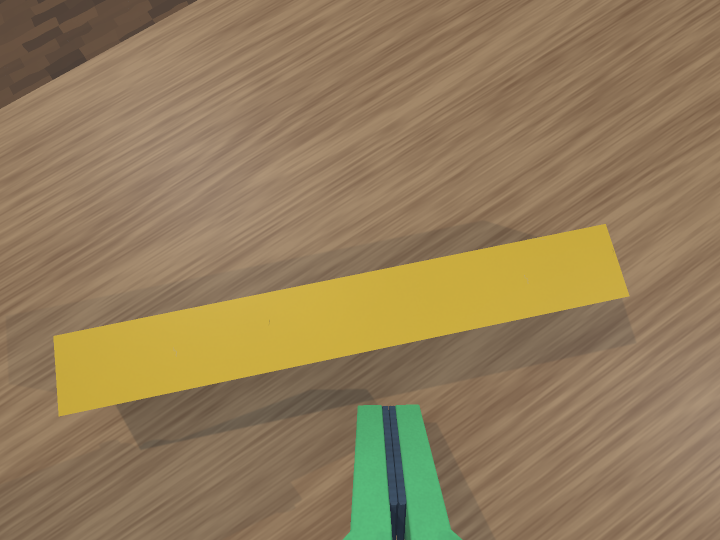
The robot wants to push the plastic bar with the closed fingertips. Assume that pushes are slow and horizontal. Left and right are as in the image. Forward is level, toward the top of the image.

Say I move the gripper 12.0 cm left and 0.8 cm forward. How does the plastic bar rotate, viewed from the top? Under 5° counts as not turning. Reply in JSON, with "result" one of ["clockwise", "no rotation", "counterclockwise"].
{"result": "no rotation"}

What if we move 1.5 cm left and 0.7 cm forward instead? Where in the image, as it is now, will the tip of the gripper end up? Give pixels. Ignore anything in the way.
(347, 401)

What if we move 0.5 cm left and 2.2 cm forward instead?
(374, 361)

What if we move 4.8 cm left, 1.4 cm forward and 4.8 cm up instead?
(211, 400)
